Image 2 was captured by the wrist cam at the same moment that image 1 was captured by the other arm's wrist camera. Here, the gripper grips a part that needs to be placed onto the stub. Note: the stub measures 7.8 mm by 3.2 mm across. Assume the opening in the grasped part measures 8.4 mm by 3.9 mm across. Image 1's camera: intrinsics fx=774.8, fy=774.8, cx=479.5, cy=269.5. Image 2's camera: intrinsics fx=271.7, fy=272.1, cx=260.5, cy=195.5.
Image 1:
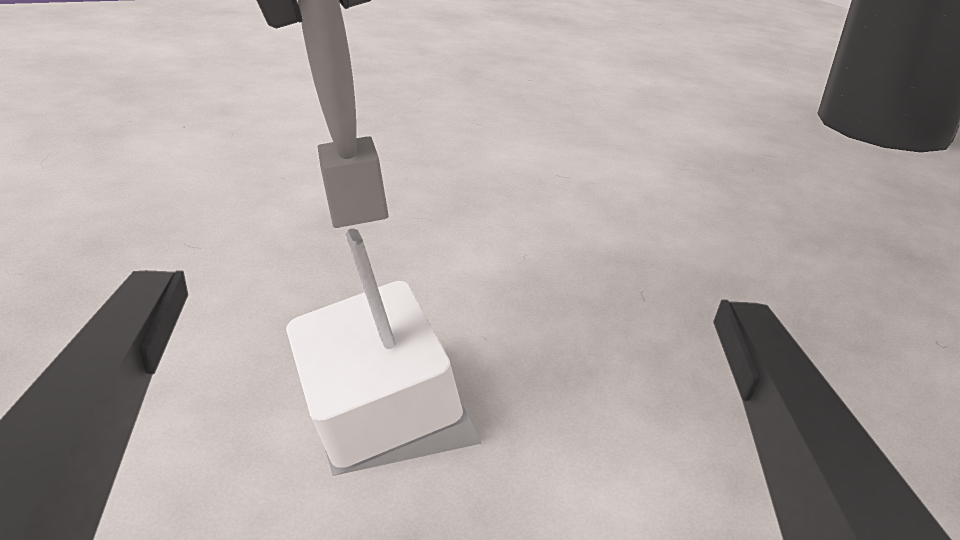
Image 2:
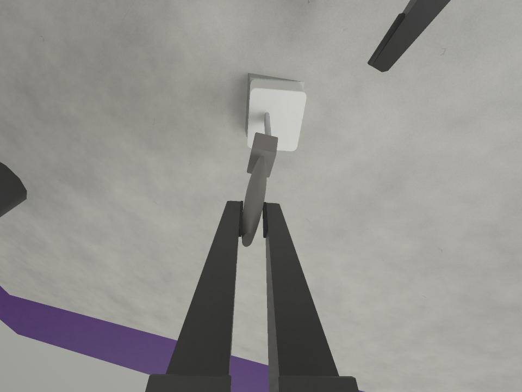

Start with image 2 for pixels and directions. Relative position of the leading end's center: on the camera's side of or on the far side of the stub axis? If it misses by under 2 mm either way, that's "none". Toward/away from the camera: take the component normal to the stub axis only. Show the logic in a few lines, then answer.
Image 2: leading end at (263, 147), stub at (268, 142)
Image 1: leading end at (358, 209), stub at (353, 234)
Let g be the gap along the axis, d the offset away from image 2's camera, and s the offset to the right in image 2
s ≈ -2.9 mm
In image 2 it looks 2.5 mm out along the axis: 0.48 g + 0.88 d + 0.02 s = 2.5
In image 1 it looks 5.4 mm out along the axis: 0.85 g + 0.51 d - 0.11 s = 5.4
Solving: g = 6.3 mm, d = -0.5 mm
So: none

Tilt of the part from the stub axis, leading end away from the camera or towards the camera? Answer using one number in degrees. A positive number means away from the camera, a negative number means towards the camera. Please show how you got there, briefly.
Leading end at (263, 147)
50 mm back along its center line: (252, 213)
If it were straight, that would be at (266, 205)
The difference has a component of 8.1 px away from the camera
At about 1.7 px/mm, that's 8.1 / 1.7 = 4.8 mm
Its back end leans asin(4.8 / 50) = 6° that way, so its leading end points towards the camera
So: -6

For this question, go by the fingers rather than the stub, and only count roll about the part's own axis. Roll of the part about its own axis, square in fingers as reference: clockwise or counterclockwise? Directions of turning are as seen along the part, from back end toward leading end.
clockwise

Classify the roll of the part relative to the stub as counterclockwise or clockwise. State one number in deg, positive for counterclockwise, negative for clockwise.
-7

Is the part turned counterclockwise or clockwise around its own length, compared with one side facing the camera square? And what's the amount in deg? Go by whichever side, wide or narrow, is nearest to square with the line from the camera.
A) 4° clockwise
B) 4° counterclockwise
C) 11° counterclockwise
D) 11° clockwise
A

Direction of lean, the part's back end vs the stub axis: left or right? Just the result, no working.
left

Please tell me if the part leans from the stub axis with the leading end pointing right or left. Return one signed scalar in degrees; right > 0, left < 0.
8

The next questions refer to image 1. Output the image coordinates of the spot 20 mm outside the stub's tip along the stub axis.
(330, 163)

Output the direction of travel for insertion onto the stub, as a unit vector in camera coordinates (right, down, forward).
[0.17, 0.79, 0.59]

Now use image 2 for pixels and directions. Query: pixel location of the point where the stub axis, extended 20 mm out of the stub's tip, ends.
(269, 160)

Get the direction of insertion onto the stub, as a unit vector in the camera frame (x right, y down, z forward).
[-0.01, -0.64, 0.77]

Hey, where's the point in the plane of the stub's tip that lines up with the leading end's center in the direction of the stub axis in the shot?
(263, 142)

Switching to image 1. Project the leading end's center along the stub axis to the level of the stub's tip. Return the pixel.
(364, 230)
